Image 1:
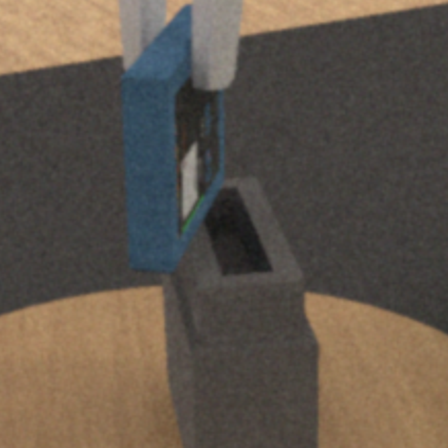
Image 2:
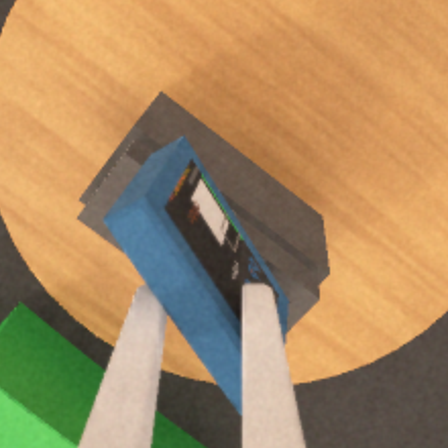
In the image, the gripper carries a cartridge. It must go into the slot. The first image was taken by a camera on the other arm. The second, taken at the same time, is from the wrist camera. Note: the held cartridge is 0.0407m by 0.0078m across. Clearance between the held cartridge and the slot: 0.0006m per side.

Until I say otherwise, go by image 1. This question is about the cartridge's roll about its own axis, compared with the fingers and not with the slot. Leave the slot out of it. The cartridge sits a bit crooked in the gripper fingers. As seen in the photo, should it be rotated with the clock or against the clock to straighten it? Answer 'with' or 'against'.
with

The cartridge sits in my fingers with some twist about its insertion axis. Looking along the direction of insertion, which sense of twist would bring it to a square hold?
Clockwise

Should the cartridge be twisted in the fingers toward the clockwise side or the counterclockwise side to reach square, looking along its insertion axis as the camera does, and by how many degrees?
the clockwise side, 31 degrees

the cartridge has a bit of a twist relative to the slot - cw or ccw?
cw

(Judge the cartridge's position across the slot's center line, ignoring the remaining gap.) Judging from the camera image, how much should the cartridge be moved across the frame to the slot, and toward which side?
9 mm toward the right

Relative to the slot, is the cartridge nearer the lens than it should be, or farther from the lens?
Nearer

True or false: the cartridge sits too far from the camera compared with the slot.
False

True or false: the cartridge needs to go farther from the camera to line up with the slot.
True

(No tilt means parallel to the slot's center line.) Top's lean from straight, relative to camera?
2° toward the camera.

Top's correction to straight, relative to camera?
2° away from the camera.
